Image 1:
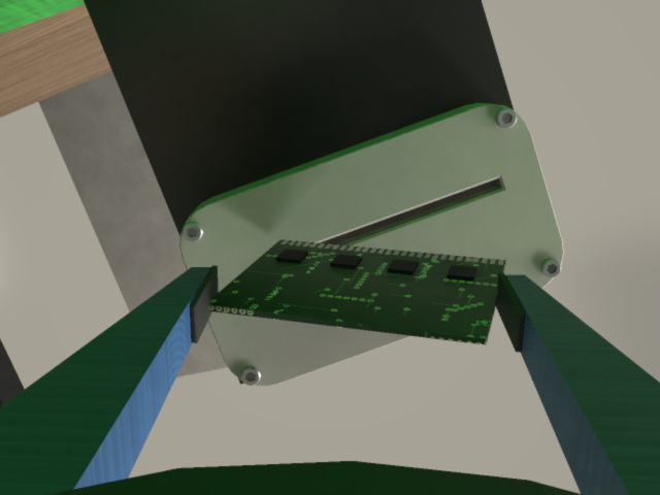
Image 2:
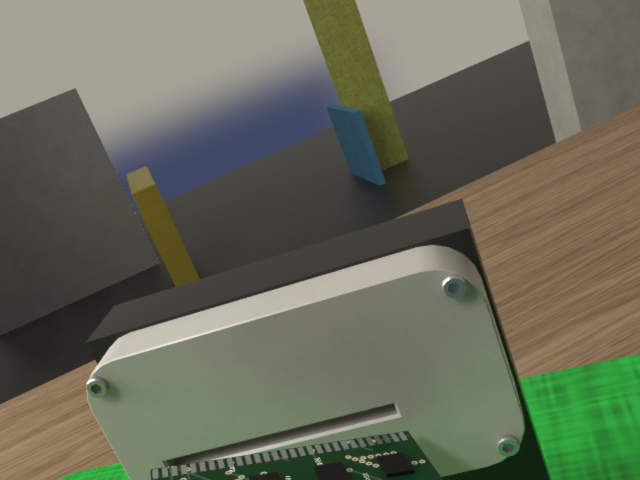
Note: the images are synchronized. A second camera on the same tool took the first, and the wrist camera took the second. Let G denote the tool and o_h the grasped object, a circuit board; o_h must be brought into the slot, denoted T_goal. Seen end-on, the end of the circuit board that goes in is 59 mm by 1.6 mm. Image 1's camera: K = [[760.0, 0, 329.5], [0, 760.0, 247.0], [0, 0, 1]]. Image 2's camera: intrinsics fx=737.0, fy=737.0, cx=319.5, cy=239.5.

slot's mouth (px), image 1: [396, 221]
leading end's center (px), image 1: [388, 252]
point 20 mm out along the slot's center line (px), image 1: [407, 235]
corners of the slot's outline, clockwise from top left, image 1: [289, 254], [499, 178], [502, 188], [293, 264]
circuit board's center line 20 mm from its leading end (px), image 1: [369, 278]
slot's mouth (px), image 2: [277, 439]
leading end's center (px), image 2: [284, 451]
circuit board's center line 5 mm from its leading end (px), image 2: [289, 463]
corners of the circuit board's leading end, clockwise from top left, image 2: [154, 468], [403, 430], [403, 436], [155, 474]
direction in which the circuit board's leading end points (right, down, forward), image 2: [-0.25, -0.26, 0.93]
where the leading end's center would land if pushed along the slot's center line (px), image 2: [291, 420]
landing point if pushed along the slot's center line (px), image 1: [382, 242]

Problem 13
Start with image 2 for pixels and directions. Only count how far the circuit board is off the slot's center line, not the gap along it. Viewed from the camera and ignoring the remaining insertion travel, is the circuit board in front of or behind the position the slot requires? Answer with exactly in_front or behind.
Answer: in_front

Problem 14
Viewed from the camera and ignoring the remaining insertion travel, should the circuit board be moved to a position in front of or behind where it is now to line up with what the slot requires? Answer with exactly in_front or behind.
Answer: behind

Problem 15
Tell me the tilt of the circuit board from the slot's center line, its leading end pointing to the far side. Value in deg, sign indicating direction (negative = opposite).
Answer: 11

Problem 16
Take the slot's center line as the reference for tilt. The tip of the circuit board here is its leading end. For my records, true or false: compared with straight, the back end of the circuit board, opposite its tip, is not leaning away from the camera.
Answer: True

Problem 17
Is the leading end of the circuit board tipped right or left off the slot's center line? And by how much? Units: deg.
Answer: 18° left

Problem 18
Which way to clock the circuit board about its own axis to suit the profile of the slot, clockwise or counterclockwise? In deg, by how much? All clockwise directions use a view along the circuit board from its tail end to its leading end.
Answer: 20° counterclockwise

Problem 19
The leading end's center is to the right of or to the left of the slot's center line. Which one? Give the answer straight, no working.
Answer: right

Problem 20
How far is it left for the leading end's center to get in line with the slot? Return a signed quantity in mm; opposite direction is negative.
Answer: 2.2

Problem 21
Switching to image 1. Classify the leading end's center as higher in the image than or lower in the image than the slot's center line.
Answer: lower

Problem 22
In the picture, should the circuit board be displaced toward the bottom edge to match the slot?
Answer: No
